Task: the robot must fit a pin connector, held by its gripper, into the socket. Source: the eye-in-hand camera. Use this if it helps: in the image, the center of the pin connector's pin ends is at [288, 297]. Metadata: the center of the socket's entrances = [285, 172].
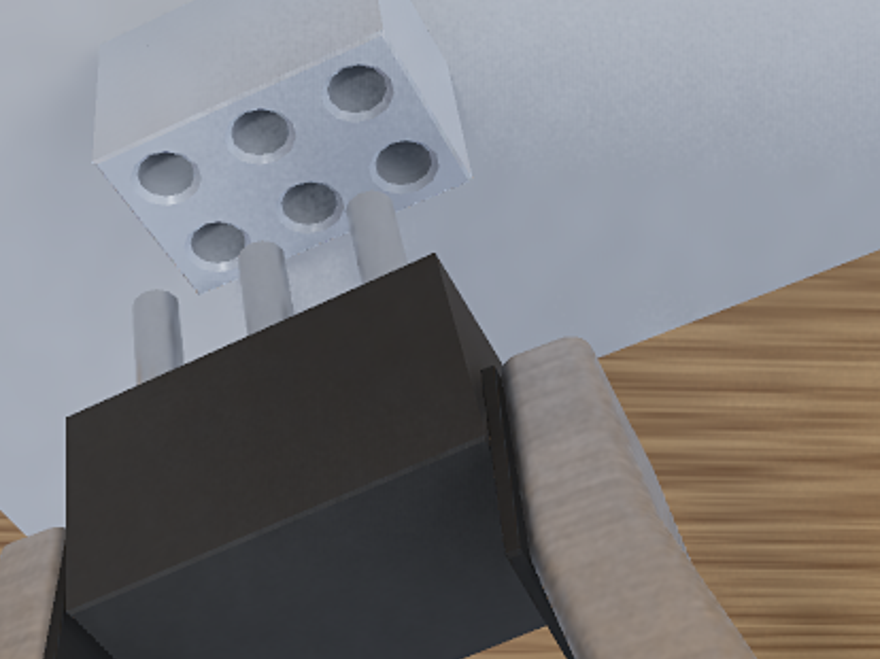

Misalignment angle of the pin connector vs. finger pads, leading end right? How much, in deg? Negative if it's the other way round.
-4

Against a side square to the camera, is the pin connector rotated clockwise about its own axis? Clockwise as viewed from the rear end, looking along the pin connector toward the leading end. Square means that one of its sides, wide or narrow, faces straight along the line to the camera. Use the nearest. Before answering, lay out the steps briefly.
Across its leading end, its midline runs from [170, 350] to [409, 242]
Square to the camera, that would run from [155, 319] to [420, 275]
So it's rolled about 20° counterclockwise
Answer: No

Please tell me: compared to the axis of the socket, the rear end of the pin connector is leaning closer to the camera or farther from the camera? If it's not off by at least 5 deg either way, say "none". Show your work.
Leading end at [288, 297]
30 mm back along its center line: [325, 527]
If it were straight, that would be at [306, 536]
The difference has a component of 7.1 px closer to the camera
At about 7.2 px/mm, that's 7.1 / 7.2 = 1.0 mm
Its rear end leans asin(1.0 / 30) = 2° that way, so its leading end points farther from the camera
Answer: none

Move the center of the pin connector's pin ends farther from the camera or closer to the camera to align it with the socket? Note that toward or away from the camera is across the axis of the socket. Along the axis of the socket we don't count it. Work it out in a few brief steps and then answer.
Leading end at [288, 297], socket at [285, 172]
Gap along the axis ≈ 21.6 mm
Pushed straight in, it lands at [278, 163]
Its miss has a component of 10.3 px closer to the camera
Scale that way ≈ 6.87 px/mm
Offset = 10.3 / 6.87 = 1.5 mm
Answer: Farther

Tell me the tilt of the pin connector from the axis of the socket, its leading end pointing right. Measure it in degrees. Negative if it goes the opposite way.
-3

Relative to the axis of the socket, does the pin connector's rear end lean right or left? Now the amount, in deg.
3 deg right

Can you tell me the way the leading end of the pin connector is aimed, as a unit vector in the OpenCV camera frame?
[-0.12, -0.60, 0.79]

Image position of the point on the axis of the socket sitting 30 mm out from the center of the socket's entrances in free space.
[301, 367]
